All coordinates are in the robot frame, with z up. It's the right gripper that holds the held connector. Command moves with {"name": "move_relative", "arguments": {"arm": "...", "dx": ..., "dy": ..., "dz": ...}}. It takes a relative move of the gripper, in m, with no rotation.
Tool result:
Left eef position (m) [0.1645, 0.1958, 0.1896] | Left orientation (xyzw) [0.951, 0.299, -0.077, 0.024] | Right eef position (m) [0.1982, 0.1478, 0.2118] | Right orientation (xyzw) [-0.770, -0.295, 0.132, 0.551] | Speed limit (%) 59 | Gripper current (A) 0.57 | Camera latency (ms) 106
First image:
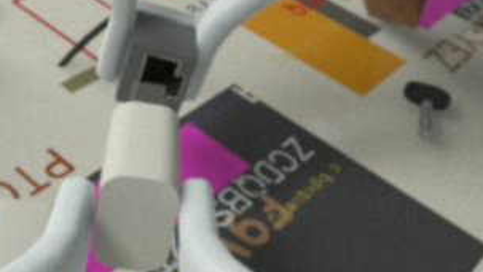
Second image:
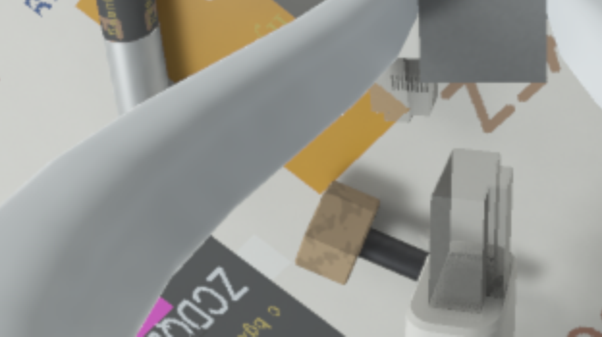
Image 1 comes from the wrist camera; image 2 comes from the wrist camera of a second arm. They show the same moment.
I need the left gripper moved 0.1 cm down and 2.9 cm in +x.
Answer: {"name": "move_relative", "arguments": {"arm": "left", "dx": 0.0290, "dy": 0.0000, "dz": -0.0010}}
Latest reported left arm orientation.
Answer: [0.951, 0.299, -0.077, 0.024]
